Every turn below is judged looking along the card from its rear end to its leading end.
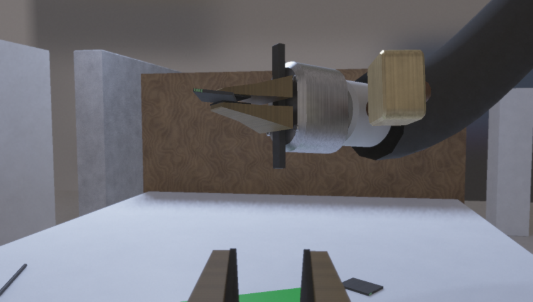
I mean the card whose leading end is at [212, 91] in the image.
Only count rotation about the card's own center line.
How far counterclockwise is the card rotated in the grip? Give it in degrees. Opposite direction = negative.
6
